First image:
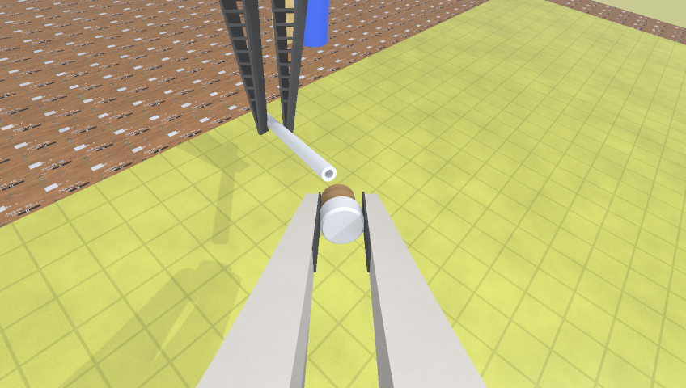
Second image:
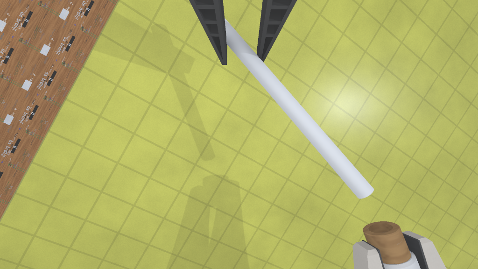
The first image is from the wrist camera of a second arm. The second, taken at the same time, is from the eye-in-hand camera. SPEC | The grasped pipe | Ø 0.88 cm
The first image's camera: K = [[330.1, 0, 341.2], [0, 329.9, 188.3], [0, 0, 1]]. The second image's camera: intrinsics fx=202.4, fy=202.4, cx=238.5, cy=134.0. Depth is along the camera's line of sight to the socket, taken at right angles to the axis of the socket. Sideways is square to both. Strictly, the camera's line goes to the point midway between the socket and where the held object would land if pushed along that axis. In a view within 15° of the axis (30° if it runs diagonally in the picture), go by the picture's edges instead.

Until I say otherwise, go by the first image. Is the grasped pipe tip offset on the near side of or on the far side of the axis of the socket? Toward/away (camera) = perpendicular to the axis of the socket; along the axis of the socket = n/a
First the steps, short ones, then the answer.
The first image: leading end at [329, 173], socket at [337, 198]
The second image: leading end at [365, 193], socket at [380, 227]
Let g be the gap along the axis, d the offset away from the first image's camera, and s the offset to the right in the first image
s ≈ -2.1 mm
In the first image it looks 13.7 mm out along the axis: 0.53 g - 0.85 d - 0.01 s = 13.7
In the second image it looks 16.1 mm out along the axis: 0.92 g + 0.37 d + 0.14 s = 16.1
Solving: g = 19.4 mm, d = -4.0 mm
=> Near side
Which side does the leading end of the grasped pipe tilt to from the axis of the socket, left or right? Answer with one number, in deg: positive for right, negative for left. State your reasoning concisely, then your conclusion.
Leading end at [329, 173]
50 mm back along its center line: [297, 146]
If it were straight, that would be at [323, 139]
The difference has a component of 26.6 px left
At about 1.52 px/mm, that's 26.6 / 1.52 = 17.5 mm
Its back end leans asin(17.5 / 50) = 20° that way, so its leading end points right
=> +20
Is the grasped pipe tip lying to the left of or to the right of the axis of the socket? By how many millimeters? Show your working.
Leading end at [329, 173], socket at [337, 198]
Gap along the axis ≈ 19.5 mm
Pushed straight in, it lands at [332, 192]
Its miss has a component of 4.3 px left
Scale that way ≈ 2.06 px/mm
Offset = 4.3 / 2.06 = 2.1 mm
=> 2.1 mm left
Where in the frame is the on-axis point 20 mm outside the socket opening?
[334, 179]
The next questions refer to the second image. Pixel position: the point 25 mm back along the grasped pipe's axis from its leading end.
[331, 153]
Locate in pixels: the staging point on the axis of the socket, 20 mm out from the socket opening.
[365, 189]
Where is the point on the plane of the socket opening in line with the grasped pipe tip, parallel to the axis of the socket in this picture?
[380, 232]
